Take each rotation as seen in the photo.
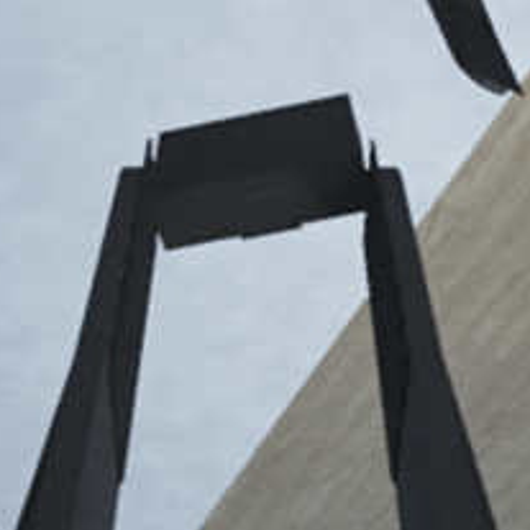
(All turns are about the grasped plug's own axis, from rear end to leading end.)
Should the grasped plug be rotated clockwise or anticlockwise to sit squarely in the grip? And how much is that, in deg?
Clockwise, 15.1 deg
